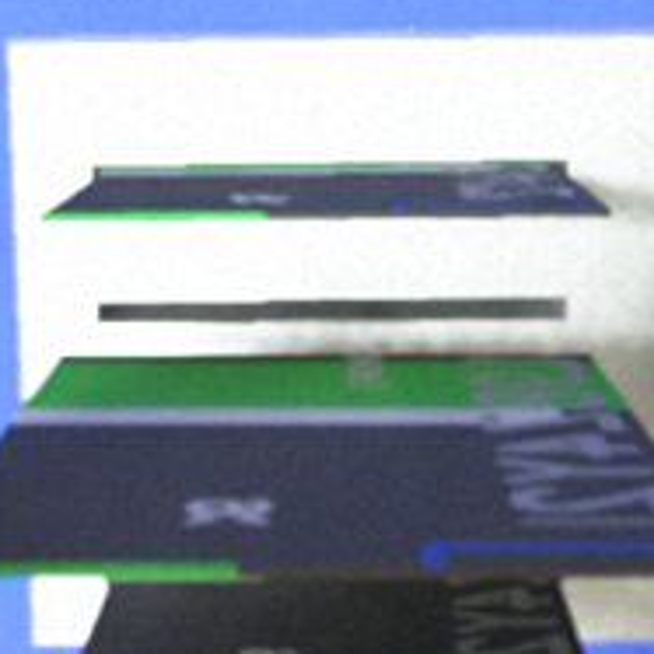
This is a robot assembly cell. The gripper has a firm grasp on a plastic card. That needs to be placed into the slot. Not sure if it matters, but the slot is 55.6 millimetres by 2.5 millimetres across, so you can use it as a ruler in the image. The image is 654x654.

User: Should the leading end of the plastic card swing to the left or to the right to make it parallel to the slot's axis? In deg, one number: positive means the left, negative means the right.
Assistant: -0.6
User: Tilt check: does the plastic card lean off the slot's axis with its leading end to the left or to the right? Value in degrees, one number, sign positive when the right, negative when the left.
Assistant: -0.6
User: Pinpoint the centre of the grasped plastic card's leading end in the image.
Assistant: [325, 356]
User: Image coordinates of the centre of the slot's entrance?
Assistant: [330, 310]
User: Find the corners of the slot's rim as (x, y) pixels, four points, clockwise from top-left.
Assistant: [96, 302], [565, 297], [564, 318], [97, 323]
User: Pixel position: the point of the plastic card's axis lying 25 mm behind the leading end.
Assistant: [325, 400]
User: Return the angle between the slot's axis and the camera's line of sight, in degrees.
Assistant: 8.1
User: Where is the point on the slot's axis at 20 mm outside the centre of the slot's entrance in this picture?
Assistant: [329, 336]
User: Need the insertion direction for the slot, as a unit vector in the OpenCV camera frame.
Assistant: [0.01, -0.21, 0.98]
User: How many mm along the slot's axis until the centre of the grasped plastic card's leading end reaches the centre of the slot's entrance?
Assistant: Unclear from nearly end-on: probably 13 to 40 mm. A side view would settle it.
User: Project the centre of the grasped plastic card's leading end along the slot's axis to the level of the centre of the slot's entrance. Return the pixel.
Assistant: [328, 307]
